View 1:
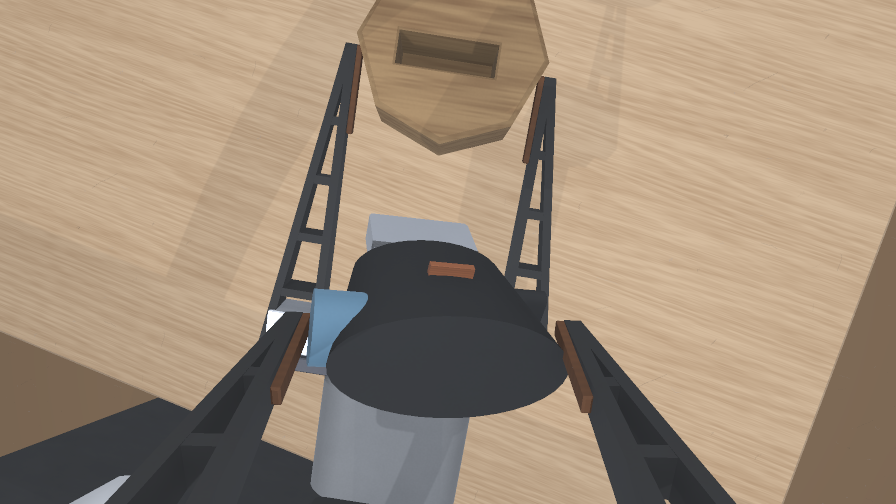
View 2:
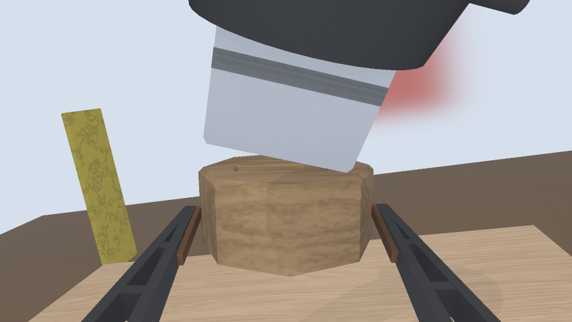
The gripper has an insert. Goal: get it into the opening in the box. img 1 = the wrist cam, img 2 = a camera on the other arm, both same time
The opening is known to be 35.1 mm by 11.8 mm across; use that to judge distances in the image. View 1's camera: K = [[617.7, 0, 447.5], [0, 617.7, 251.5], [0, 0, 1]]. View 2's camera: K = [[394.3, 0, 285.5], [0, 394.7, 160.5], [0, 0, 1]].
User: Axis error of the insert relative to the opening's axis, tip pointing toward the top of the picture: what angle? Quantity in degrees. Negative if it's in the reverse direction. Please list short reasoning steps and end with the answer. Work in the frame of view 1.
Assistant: Tip at (416, 229)
50 mm back along its center line: (441, 326)
If it were straight, that would be at (411, 223)
The difference has a component of 104.2 px toward the bottom of the picture
At about 4.06 px/mm, that's 104.2 / 4.06 = 25.7 mm
Its tail end leans asin(25.7 / 50) = 31° that way, so its tip points toward the top of the picture
=> 31
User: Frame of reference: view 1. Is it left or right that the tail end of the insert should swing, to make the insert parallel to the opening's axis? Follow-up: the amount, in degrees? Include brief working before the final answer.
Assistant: Tip at (416, 229)
50 mm back along its center line: (441, 326)
If it were straight, that would be at (411, 223)
The difference has a component of 30.1 px right
At about 4.06 px/mm, that's 30.1 / 4.06 = 7.4 mm
Its tail end leans asin(7.4 / 50) = 9° that way, so its tip points left
=> 9° left
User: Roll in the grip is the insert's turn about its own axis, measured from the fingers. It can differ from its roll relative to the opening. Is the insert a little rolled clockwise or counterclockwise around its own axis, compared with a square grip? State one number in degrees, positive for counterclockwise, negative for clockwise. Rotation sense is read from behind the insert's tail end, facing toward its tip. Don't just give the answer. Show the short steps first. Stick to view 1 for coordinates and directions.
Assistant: Across its tip, its midline runs from (369, 224) to (461, 234)
Square in the fingers, that would run from (369, 231) to (462, 227)
So it's rolled about 10° clockwise
=> -10
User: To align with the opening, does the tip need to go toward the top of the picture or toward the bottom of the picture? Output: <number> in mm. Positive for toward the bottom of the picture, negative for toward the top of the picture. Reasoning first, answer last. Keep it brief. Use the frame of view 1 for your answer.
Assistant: Tip at (416, 229), opening at (447, 53)
Gap along the axis ≈ 16.4 mm
Pushed straight in, it lands at (417, 230)
Its miss has a component of 177.7 px toward the bottom of the picture
Scale that way ≈ 2.88 px/mm
Offset = 177.7 / 2.88 = 61.7 mm
=> -61.7
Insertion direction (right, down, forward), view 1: [-0.03, -0.01, 1.00]
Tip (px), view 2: (279, 147)
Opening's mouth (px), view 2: (281, 167)
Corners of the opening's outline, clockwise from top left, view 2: (237, 165), (325, 163), (329, 169), (233, 170)
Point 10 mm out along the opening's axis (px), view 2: (281, 141)
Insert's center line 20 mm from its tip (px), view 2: (302, 64)
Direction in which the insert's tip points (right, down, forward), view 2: [-0.22, 0.75, 0.62]
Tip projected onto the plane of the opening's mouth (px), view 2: (280, 219)
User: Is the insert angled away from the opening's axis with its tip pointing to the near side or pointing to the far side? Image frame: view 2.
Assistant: Far side
